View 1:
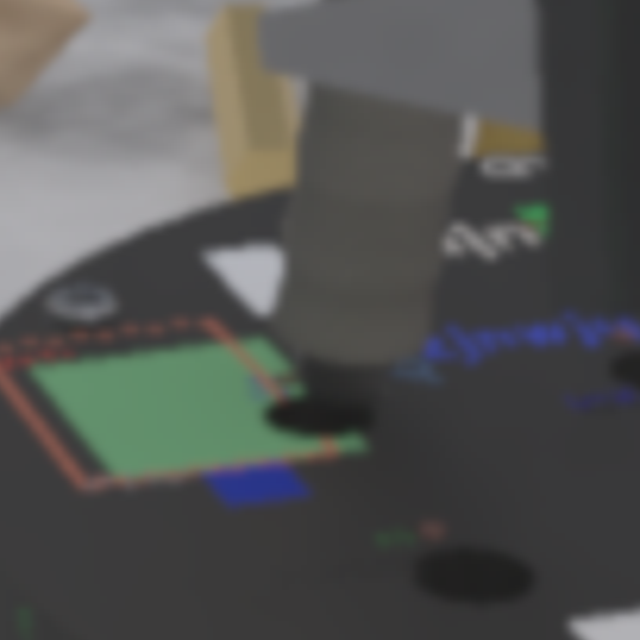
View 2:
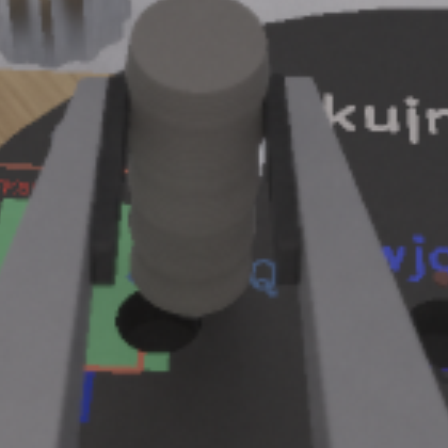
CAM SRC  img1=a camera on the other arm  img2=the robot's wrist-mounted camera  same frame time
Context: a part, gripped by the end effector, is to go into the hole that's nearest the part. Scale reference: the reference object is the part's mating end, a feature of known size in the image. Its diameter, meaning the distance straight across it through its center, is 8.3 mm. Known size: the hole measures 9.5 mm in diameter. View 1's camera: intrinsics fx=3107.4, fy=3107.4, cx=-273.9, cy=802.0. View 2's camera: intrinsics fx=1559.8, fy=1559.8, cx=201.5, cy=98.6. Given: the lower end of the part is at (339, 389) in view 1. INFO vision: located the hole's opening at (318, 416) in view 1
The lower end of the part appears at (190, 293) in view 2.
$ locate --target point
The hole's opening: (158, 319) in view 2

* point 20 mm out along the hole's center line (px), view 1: (333, 185)
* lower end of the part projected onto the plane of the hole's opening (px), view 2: (190, 296)
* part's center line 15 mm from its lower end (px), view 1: (365, 227)
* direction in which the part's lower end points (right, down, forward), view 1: [-0.02, 0.80, 0.60]

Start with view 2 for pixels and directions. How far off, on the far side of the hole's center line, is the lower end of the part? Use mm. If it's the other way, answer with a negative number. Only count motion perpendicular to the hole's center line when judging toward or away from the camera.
3

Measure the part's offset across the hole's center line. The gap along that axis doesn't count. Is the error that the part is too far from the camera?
Yes
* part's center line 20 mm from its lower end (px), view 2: (193, 184)
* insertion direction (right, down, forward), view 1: [0.04, 0.86, 0.51]
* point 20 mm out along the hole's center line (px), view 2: (154, 193)

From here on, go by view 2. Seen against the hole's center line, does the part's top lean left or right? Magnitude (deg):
1 degree right

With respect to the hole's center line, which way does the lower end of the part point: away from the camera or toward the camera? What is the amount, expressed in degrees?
7 degrees away
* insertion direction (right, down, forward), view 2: [0.00, 0.73, 0.69]
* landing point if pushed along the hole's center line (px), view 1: (338, 395)
